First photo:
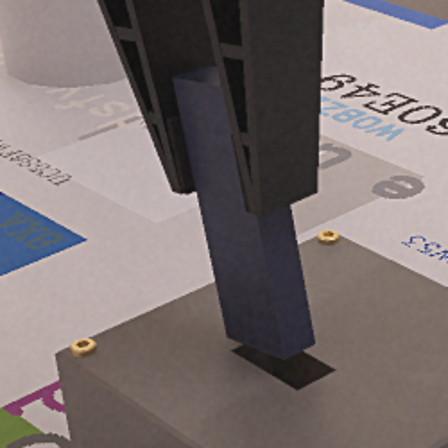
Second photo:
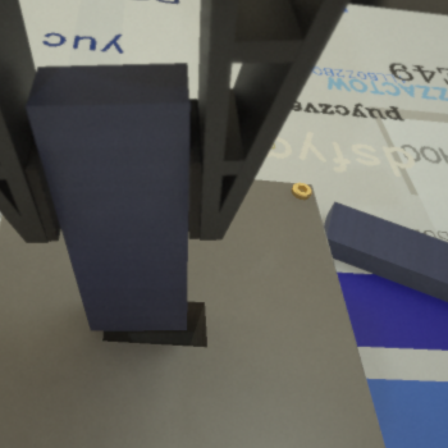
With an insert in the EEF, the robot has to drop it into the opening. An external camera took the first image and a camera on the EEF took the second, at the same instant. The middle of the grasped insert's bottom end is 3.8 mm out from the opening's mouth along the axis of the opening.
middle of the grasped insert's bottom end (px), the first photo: (270, 340)
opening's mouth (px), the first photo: (283, 360)
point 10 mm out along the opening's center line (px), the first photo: (280, 326)
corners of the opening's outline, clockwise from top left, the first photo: (230, 350), (269, 331), (336, 370), (297, 390)
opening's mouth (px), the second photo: (155, 320)
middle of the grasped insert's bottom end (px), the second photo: (139, 312)
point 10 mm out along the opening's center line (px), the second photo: (160, 300)
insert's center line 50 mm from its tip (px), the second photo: (121, 171)
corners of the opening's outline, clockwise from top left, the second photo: (106, 295), (204, 302), (207, 347), (102, 341)
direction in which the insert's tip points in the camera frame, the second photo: [0.03, 0.67, 0.74]
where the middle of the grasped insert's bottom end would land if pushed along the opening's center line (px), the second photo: (138, 319)
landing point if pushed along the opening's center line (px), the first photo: (271, 353)
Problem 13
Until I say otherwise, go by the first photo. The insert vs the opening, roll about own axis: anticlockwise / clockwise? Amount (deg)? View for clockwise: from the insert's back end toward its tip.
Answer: 0°
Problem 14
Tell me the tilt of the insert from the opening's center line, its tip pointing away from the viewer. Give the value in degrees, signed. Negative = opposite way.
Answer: -7
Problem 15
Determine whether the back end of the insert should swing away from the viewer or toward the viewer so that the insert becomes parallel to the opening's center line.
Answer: toward
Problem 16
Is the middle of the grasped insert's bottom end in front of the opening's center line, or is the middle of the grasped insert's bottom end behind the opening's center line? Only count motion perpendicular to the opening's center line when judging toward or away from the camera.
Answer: behind
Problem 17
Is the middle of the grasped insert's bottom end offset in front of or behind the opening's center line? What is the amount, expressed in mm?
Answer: behind, 3.7 mm
